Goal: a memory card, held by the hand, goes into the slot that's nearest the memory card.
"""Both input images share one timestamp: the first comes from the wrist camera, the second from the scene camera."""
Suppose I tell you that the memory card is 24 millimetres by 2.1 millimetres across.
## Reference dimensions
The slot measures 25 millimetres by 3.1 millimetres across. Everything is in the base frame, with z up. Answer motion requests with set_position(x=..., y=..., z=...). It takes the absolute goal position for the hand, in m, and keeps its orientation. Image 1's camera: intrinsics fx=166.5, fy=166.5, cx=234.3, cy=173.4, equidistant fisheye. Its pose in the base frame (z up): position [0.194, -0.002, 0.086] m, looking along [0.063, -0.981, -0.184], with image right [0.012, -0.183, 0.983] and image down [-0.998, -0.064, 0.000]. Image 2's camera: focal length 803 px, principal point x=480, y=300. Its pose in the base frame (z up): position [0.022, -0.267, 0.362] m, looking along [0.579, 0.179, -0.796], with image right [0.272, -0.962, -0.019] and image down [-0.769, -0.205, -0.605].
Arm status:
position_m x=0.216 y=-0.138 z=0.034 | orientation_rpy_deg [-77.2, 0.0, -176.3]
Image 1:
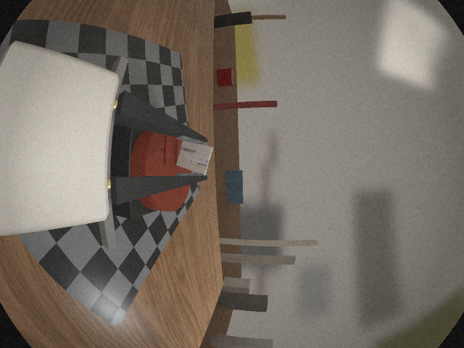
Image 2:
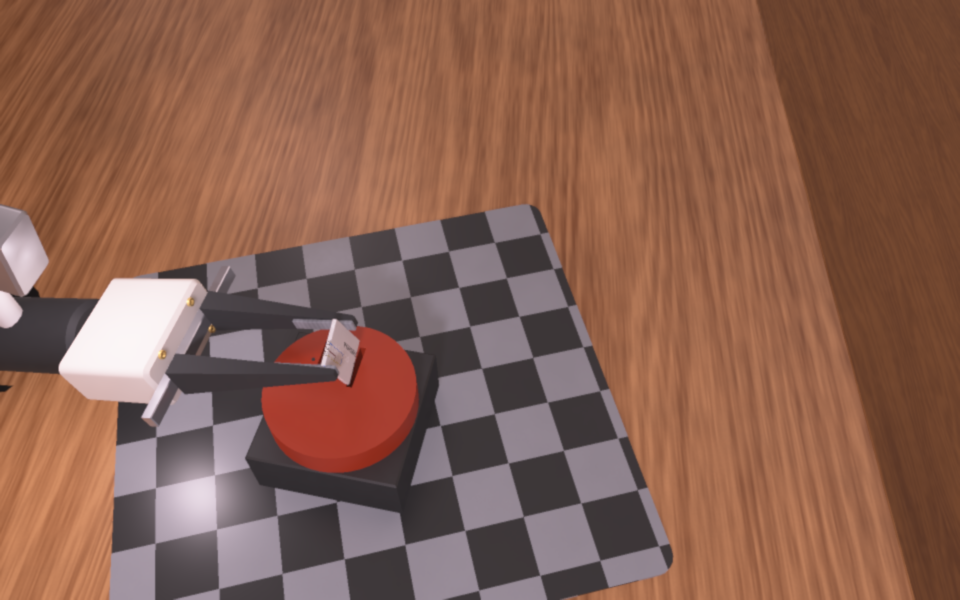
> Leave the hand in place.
set_position(x=0.216, y=-0.138, z=0.034)
